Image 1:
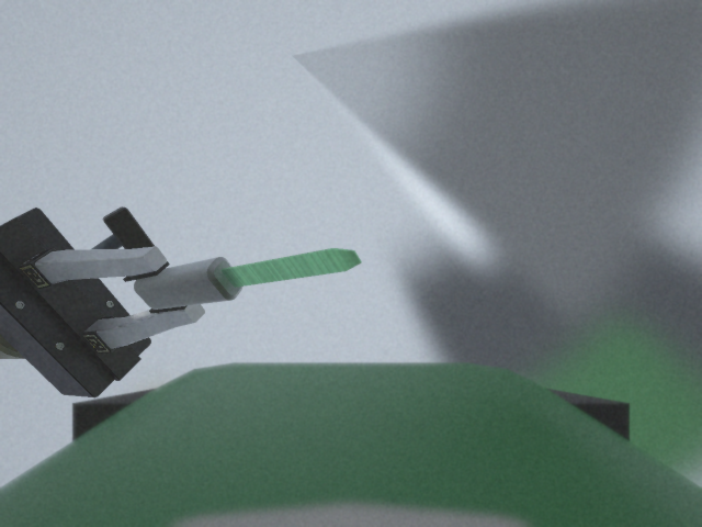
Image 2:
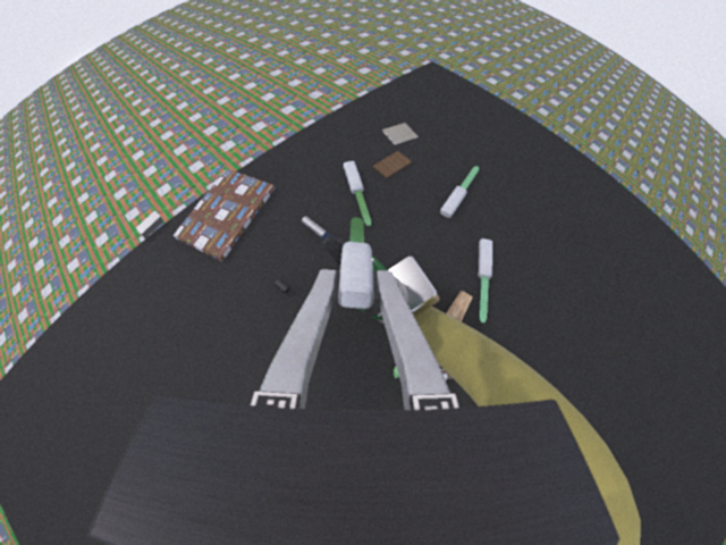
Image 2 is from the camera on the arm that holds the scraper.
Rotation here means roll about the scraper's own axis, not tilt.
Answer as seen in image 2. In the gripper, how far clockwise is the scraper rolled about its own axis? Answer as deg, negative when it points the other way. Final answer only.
5
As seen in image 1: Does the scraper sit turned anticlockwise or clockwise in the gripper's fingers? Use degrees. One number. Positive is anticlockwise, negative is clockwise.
5
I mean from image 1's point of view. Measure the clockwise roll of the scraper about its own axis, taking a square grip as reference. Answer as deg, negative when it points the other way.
-5
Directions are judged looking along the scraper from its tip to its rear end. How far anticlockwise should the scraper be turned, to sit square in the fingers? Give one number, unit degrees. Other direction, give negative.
-5
